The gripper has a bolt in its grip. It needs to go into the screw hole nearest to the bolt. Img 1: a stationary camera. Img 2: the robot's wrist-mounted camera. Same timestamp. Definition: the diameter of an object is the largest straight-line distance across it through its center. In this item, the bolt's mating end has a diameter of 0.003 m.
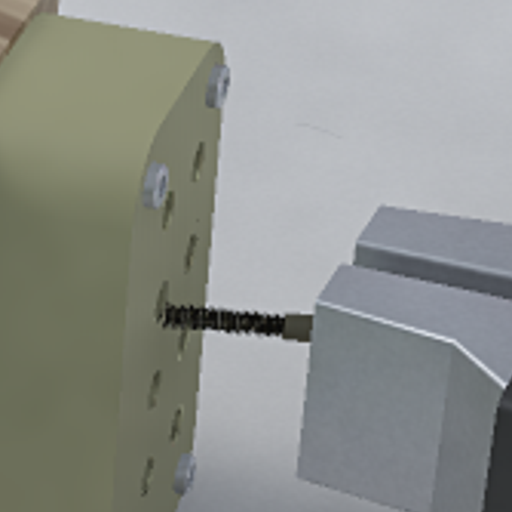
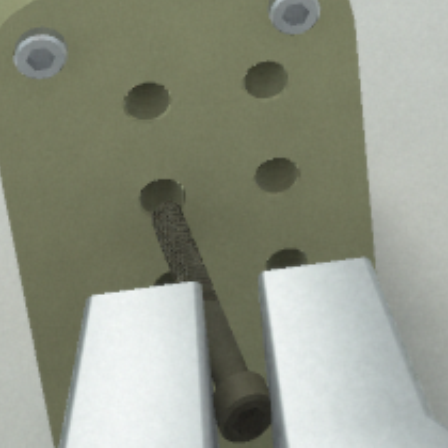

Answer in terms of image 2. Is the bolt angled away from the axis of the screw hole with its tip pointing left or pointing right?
Left
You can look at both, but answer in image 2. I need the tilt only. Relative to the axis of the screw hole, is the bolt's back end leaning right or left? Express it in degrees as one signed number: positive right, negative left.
11
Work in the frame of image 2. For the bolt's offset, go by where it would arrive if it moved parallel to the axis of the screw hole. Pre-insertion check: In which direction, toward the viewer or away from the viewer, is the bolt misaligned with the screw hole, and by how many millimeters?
Away from the viewer, 2 mm
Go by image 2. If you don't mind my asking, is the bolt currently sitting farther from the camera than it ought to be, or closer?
farther
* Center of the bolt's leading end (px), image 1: [164, 314]
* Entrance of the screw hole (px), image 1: [161, 302]
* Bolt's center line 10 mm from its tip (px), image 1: [259, 323]
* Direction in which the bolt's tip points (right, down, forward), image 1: [-0.98, -0.12, 0.18]
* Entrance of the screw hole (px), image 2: [161, 198]
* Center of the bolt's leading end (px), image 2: [165, 214]
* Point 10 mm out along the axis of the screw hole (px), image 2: [171, 280]
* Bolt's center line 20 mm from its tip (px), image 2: [233, 381]
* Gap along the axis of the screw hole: 0 mm
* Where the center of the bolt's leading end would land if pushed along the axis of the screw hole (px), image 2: [165, 211]
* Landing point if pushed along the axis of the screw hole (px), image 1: [160, 313]
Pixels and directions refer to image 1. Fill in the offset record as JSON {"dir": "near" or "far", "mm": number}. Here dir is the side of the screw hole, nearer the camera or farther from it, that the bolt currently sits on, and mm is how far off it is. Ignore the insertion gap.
{"dir": "far", "mm": 1}
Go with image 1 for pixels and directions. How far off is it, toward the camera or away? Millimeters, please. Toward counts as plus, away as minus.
-1 mm
